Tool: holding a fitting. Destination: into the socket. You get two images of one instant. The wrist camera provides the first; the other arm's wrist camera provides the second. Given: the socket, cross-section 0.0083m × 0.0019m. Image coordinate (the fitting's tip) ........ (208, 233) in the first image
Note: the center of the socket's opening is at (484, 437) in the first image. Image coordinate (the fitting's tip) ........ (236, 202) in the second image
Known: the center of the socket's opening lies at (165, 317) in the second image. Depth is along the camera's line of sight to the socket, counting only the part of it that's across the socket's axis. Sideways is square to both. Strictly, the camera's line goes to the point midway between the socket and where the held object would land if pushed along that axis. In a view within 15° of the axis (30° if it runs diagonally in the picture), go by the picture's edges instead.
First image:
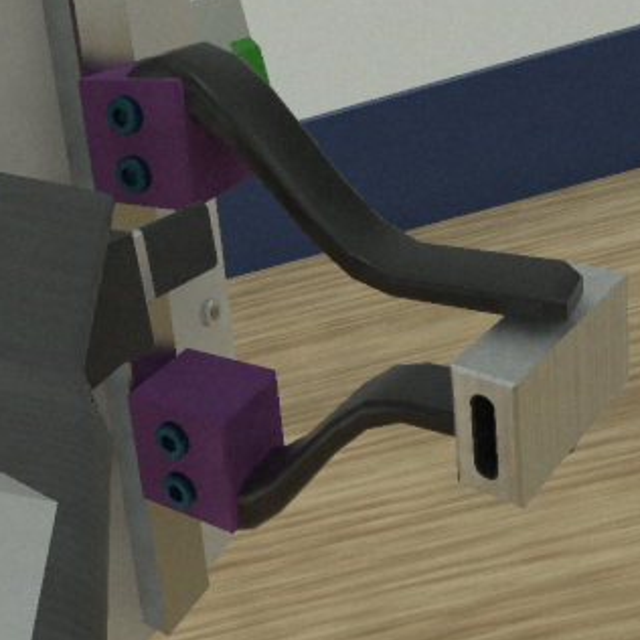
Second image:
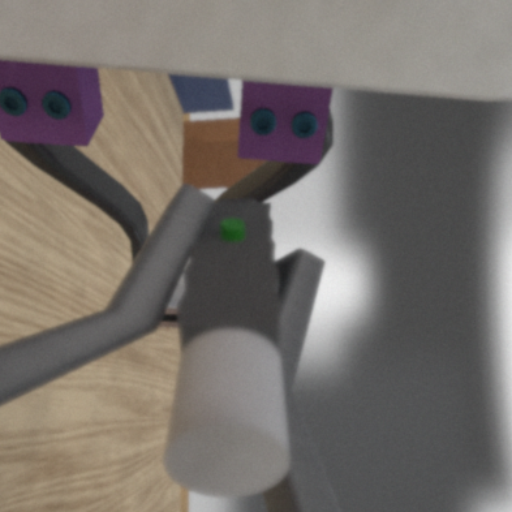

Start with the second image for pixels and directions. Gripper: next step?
Twist the fitting 5° clockwise, as seen from its tail end. Move the fitting 1.1 cm left and 3.3 cm away from the camera. Then push it straight in.
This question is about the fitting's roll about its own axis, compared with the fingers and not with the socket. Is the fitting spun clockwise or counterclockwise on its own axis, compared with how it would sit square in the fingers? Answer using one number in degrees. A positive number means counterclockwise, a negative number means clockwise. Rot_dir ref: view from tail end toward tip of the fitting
32
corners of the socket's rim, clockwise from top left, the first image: (472, 394), (491, 401), (496, 479), (477, 471)
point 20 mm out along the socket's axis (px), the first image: (363, 563)
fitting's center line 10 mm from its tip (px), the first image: (144, 264)
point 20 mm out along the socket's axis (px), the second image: (153, 372)
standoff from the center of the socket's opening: 0.2 cm
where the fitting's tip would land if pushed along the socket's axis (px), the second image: (236, 198)
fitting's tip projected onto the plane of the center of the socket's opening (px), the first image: (220, 227)
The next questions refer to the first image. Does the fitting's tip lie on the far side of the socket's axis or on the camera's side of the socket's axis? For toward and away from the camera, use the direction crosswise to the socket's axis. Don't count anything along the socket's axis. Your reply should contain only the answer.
far side
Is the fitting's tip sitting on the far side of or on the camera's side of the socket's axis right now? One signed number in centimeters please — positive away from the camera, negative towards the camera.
1.4
